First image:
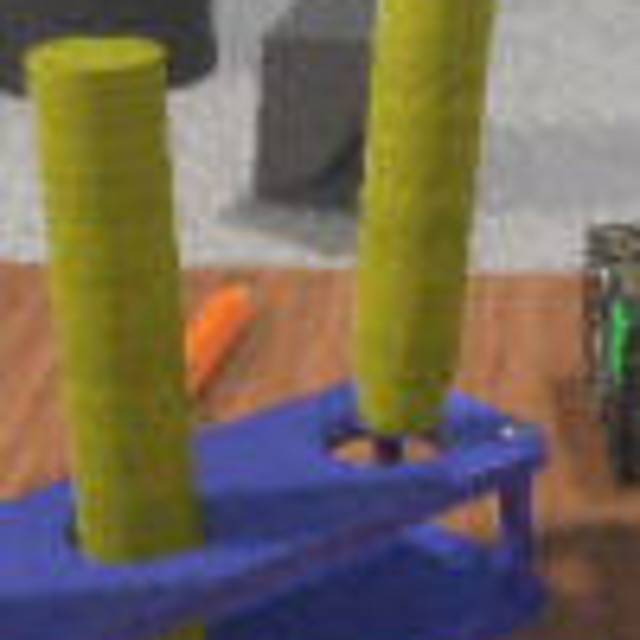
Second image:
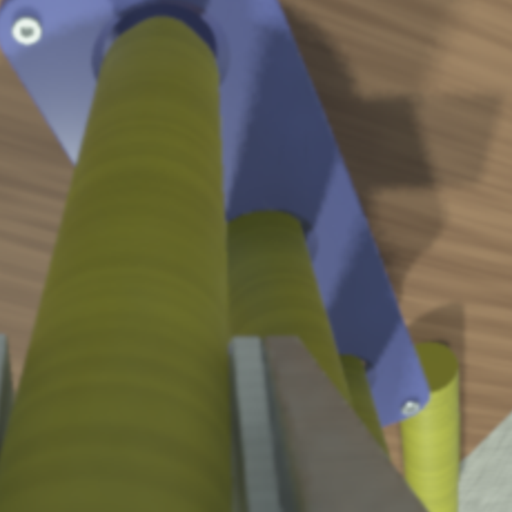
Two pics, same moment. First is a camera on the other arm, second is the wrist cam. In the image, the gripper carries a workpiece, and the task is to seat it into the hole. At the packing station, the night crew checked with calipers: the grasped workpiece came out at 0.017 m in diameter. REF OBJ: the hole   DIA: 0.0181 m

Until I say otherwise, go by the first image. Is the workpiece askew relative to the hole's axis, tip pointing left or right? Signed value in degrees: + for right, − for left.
-6

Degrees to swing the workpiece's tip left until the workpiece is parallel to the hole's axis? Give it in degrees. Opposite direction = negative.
-6

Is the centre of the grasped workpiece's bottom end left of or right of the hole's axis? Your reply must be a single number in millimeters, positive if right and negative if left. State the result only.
2.2

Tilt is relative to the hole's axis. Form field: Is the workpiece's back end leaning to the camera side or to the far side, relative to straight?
The back end leans 9° to the far side.

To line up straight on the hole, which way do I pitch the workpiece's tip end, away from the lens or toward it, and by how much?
Away from the lens, 9°

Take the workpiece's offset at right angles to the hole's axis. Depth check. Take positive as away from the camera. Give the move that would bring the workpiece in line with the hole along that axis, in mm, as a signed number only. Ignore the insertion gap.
-0.7

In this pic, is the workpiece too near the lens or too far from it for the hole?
Too far
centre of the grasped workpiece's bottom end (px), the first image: (398, 425)
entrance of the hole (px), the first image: (385, 434)
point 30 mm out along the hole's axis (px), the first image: (380, 251)
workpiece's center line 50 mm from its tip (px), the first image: (427, 101)
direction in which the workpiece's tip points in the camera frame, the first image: [-0.11, 0.94, 0.32]
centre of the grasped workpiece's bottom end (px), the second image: (162, 51)
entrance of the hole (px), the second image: (161, 60)
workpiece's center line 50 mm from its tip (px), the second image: (142, 234)
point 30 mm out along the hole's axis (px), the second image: (179, 181)
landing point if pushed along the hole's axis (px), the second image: (161, 47)
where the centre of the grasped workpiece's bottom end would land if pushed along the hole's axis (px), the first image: (398, 432)

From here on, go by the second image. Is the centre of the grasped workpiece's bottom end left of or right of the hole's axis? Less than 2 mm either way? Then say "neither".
neither
